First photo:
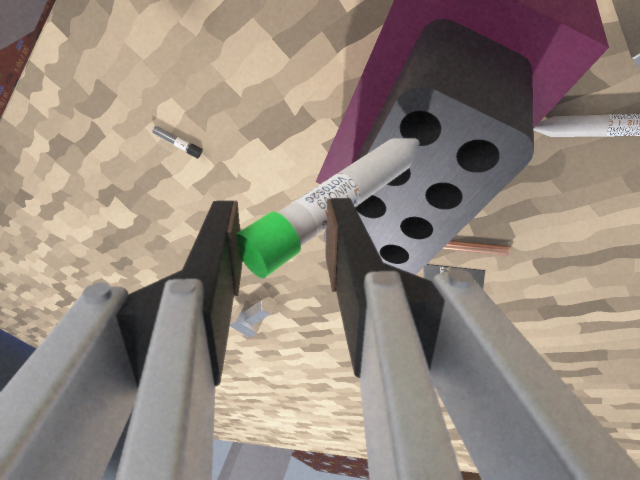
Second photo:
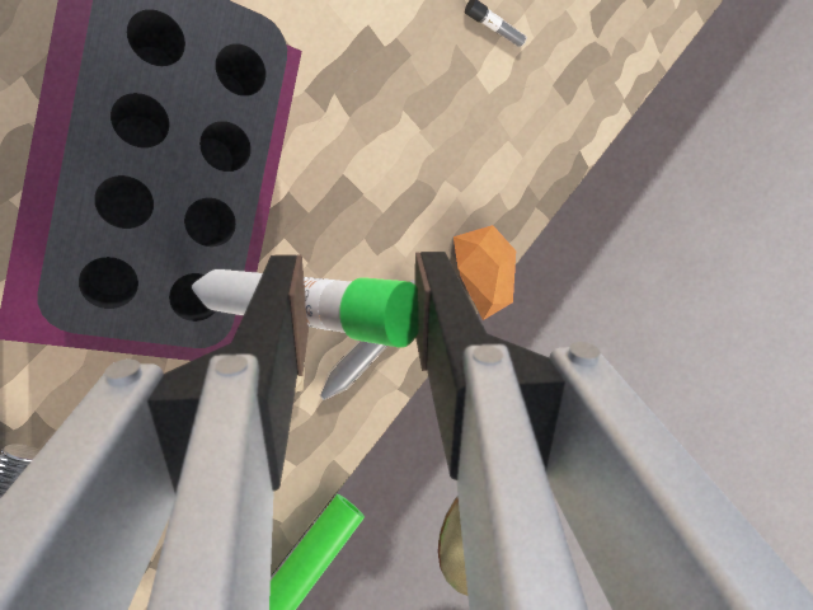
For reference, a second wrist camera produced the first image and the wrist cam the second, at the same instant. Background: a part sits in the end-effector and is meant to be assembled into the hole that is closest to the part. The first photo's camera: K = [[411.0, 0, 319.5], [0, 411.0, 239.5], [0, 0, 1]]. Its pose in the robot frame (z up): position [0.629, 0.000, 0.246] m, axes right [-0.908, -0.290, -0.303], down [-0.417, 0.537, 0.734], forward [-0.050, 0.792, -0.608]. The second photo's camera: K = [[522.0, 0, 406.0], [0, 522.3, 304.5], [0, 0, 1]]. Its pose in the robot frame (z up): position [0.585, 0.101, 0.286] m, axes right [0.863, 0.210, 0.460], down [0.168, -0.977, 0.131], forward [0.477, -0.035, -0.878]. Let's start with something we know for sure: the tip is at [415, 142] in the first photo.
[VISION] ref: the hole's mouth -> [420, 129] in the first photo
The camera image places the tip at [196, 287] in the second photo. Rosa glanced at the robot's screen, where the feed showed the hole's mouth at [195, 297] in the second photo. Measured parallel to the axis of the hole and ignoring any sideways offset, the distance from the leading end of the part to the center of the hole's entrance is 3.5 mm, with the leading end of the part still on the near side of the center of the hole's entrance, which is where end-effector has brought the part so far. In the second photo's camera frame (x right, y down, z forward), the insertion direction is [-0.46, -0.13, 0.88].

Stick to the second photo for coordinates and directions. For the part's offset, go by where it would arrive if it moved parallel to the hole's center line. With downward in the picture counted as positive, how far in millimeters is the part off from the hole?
-3.5 mm
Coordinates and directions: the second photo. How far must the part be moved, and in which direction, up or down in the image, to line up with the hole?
3.5 mm down
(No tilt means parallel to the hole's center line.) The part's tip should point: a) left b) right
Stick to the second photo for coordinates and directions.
b
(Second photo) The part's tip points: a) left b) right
a
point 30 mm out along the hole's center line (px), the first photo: [405, 183]
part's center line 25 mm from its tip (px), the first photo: [371, 173]
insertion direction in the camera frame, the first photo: [0.30, -0.73, 0.61]
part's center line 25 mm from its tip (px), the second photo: [250, 294]
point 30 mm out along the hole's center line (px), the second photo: [208, 311]
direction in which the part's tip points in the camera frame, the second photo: [-0.81, -0.10, 0.57]
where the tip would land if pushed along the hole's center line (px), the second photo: [195, 286]
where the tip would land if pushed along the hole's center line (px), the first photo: [417, 136]
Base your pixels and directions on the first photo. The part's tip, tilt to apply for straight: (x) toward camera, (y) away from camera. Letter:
x
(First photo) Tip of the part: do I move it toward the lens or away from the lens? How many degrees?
Toward the lens, 1.6°
